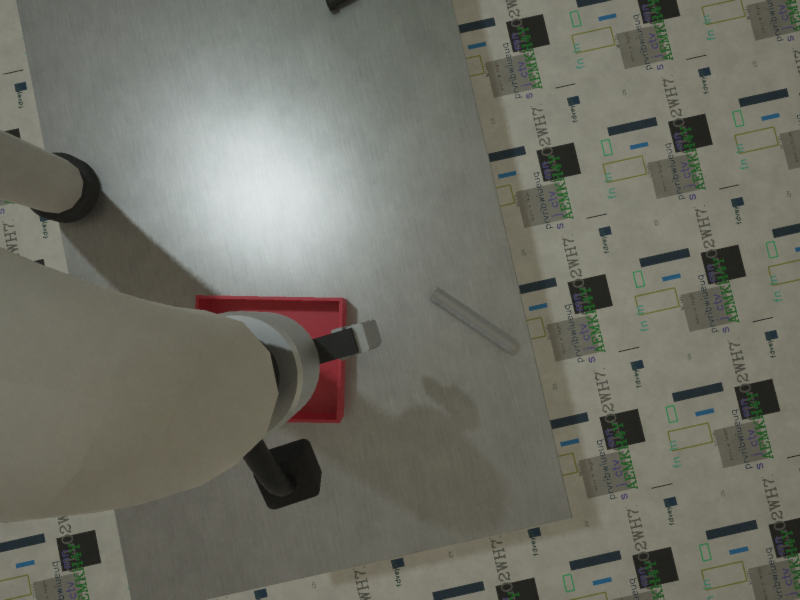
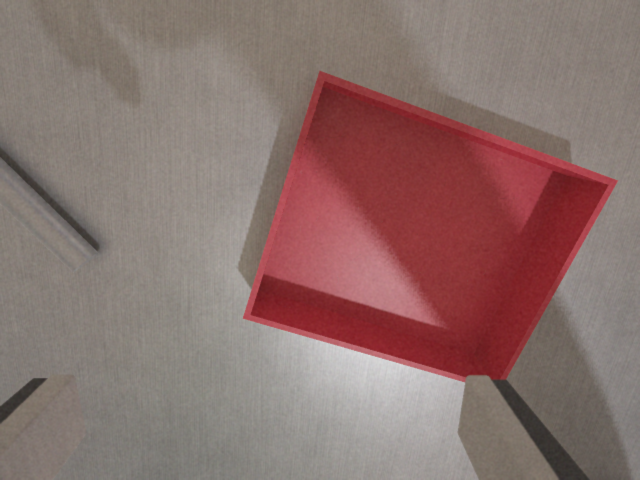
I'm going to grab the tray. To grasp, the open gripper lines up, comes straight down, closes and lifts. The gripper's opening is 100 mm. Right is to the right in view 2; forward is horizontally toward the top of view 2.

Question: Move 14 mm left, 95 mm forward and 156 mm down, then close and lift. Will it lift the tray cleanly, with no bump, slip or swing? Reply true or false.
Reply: false

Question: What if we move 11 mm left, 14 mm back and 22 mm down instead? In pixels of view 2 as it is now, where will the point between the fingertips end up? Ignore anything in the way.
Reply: [247, 391]

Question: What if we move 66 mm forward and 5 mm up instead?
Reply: [258, 151]

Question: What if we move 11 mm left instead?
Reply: [231, 405]
